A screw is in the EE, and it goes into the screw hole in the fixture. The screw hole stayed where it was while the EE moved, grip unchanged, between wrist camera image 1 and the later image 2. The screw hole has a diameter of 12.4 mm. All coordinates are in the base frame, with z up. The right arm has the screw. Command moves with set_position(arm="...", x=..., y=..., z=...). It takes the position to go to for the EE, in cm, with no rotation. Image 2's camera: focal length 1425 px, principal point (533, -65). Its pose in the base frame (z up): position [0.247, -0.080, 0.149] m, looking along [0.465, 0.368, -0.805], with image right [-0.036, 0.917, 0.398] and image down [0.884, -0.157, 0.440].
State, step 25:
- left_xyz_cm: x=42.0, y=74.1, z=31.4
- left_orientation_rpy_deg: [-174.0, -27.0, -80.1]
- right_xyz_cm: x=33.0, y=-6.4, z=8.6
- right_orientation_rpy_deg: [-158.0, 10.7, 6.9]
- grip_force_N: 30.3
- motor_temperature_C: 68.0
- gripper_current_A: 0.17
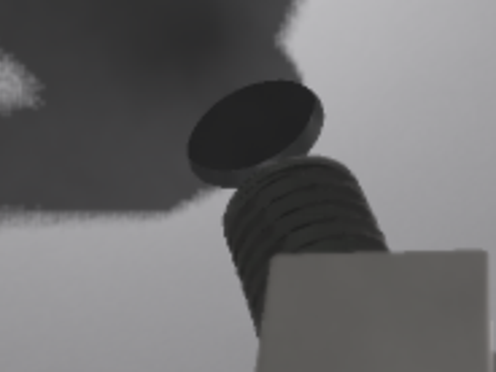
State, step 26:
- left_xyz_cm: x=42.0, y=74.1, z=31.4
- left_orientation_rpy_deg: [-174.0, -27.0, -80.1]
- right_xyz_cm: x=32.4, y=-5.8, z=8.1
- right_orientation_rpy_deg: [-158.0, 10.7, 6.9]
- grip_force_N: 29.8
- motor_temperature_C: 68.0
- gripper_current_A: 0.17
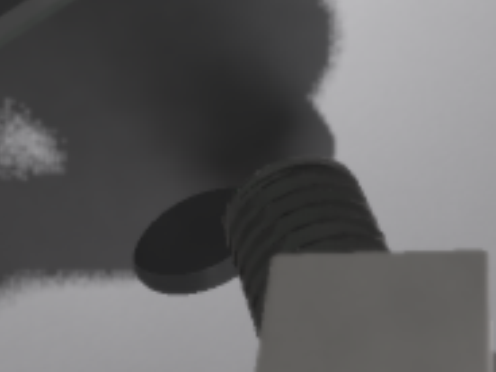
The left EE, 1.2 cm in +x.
set_position(arm="left", x=43.2, y=74.1, z=31.4)
